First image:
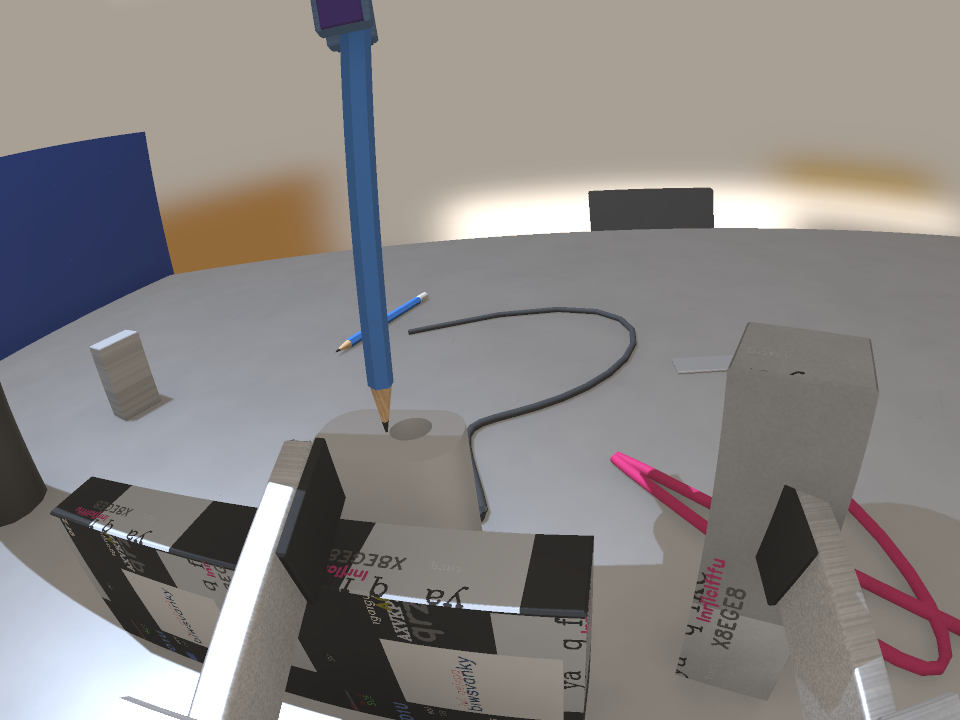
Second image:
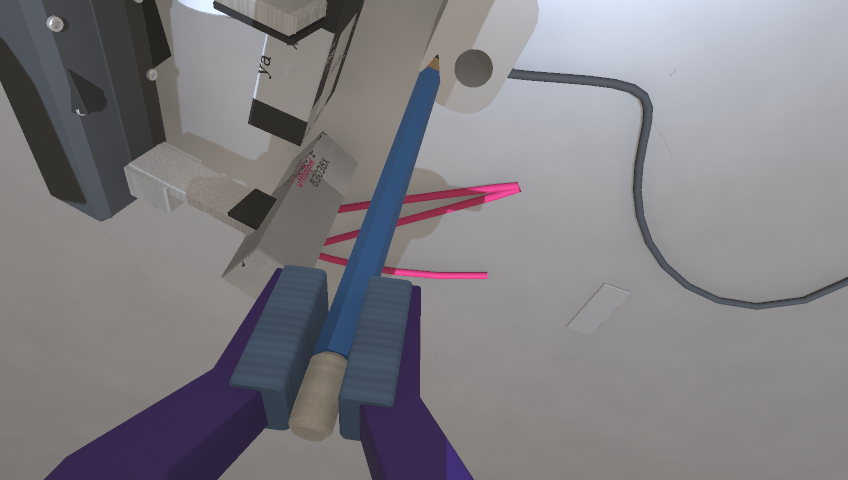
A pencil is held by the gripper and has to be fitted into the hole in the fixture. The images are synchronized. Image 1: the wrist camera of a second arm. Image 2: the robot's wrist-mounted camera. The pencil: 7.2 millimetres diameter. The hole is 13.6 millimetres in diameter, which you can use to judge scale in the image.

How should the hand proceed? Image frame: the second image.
Swing the pencil's tail end 2.5° right and 5.5° closer to the camera, pivoting on its leading end. Shift the pencil 13 mm right and 5 mm farther from the camera. Then push it straight in.
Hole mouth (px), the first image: x=410, y=428
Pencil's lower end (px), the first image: x=386, y=431
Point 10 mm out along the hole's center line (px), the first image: x=404, y=400
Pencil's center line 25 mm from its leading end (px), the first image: x=377, y=351
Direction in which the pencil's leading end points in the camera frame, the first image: [0.02, 0.90, 0.43]
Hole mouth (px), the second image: x=473, y=68
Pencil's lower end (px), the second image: x=437, y=55
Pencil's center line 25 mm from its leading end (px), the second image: x=424, y=92
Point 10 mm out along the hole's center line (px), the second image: x=472, y=80
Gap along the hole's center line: 7 mm
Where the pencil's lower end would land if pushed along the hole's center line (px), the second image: x=439, y=48
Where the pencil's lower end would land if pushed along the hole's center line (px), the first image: x=391, y=453
